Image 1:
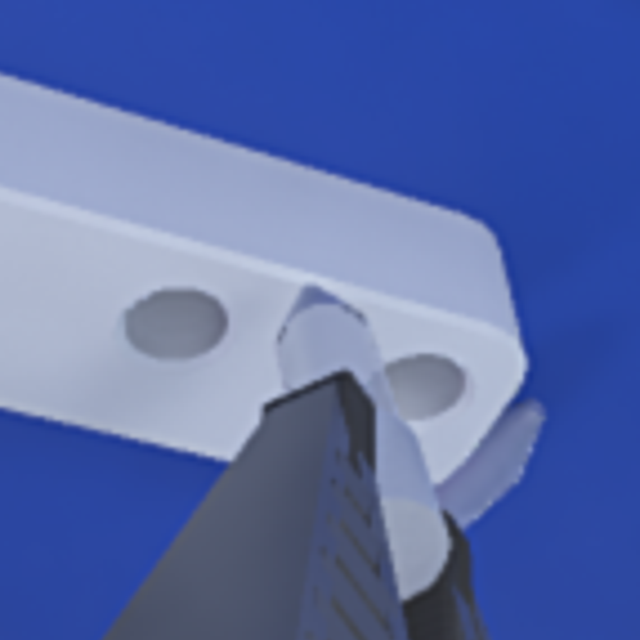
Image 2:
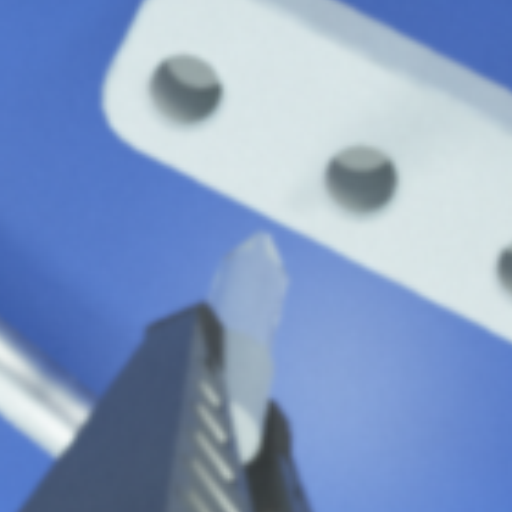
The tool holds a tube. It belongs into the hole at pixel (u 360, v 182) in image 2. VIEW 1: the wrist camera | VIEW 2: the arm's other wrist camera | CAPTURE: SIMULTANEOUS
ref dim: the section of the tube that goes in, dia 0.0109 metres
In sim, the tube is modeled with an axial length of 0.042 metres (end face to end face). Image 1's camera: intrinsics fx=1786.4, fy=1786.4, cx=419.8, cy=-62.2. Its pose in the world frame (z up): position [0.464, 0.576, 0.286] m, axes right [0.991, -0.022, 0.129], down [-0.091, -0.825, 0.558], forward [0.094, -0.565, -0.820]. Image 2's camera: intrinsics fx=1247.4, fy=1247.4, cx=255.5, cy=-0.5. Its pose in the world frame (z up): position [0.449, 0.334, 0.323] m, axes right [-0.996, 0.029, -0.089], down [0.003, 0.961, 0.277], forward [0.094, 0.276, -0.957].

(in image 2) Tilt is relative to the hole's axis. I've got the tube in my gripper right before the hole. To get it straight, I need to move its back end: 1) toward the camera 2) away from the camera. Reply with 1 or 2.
1
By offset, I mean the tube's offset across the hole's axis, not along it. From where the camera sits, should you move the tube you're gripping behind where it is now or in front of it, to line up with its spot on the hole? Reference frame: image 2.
In front
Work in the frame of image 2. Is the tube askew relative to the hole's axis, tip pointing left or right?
Right
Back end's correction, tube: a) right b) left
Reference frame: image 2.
a
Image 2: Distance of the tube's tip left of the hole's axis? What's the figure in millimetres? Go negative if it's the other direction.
15.0
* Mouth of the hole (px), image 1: (176, 331)
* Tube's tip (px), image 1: (310, 293)
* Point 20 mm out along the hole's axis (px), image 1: (179, 467)
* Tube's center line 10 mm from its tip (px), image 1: (324, 346)
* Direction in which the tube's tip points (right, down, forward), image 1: [-0.21, -0.40, 0.89]
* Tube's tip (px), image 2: (262, 239)
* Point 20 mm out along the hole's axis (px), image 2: (359, 238)
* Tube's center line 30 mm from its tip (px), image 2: (227, 368)
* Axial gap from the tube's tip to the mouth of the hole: 4.4 mm
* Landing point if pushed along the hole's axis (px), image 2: (264, 227)
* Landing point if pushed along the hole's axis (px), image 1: (307, 266)
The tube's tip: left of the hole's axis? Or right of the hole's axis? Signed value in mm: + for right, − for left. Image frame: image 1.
15.7
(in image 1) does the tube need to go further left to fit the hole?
yes
